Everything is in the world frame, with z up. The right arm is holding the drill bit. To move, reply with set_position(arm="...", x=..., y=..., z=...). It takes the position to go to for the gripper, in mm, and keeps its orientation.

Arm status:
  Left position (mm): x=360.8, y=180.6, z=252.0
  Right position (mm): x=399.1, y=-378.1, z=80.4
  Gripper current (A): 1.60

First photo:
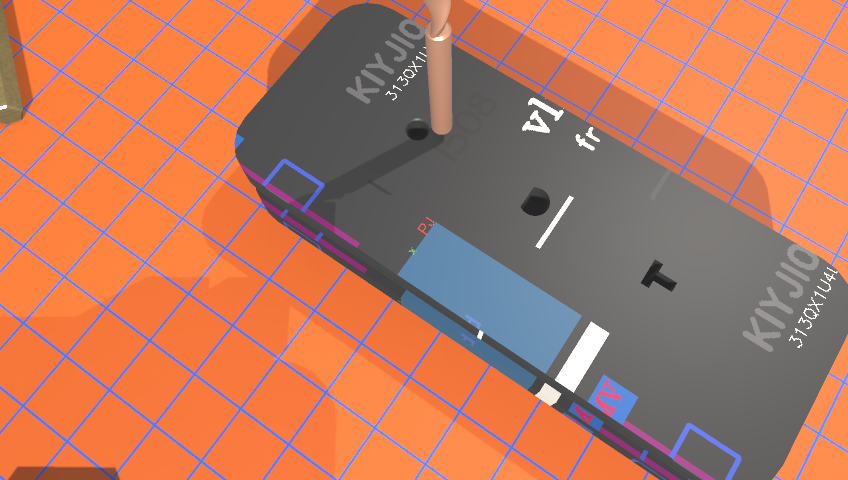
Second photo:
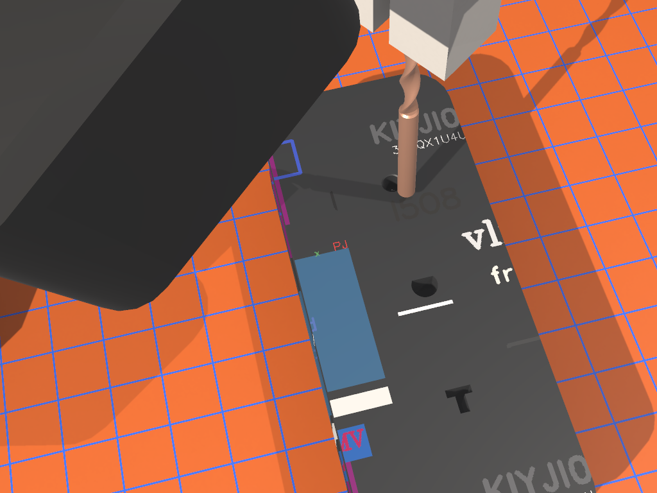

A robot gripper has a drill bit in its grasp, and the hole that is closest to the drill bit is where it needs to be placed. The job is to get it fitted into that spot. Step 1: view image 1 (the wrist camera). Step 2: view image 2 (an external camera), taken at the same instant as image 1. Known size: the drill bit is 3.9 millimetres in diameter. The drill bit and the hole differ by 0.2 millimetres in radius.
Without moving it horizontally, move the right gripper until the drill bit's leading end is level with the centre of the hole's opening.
set_position(arm="right", x=399.1, y=-378.1, z=77.9)
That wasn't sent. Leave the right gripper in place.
set_position(arm="right", x=399.1, y=-378.1, z=80.4)
